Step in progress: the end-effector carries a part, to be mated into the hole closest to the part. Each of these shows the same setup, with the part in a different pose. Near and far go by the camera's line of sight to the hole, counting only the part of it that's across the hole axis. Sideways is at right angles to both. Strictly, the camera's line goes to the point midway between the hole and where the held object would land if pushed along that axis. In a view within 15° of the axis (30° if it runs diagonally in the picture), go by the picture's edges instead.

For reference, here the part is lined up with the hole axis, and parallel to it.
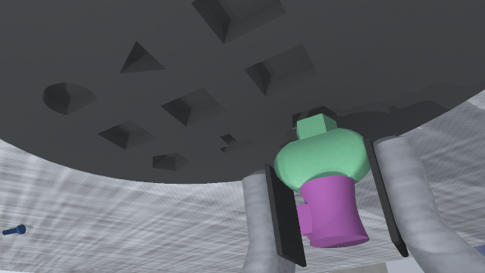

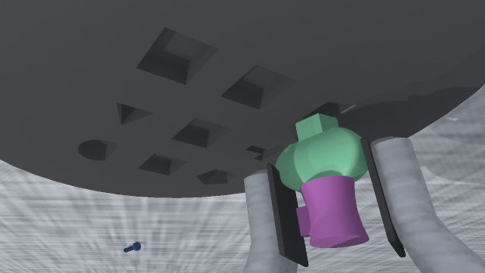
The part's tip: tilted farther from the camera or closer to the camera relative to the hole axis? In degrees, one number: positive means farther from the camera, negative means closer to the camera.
0

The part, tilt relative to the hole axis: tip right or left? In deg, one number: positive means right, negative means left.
0

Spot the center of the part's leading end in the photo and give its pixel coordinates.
[312, 121]

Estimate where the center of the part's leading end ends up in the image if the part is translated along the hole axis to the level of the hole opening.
[312, 121]
